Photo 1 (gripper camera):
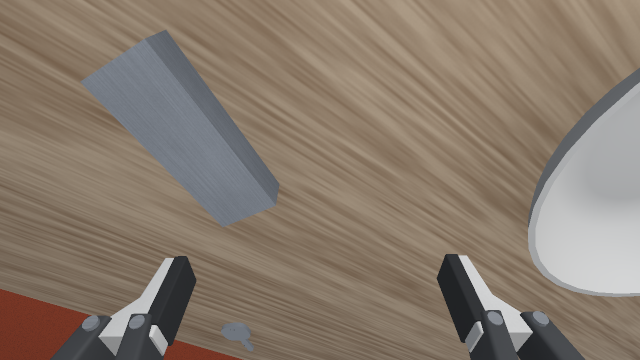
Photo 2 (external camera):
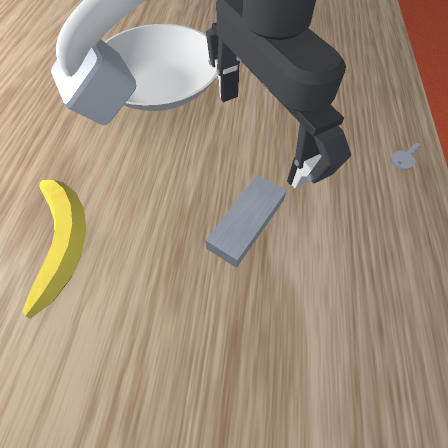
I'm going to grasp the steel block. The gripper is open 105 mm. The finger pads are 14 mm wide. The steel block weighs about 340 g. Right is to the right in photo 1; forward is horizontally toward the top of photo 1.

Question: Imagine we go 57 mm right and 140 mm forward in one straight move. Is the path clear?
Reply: Yes.
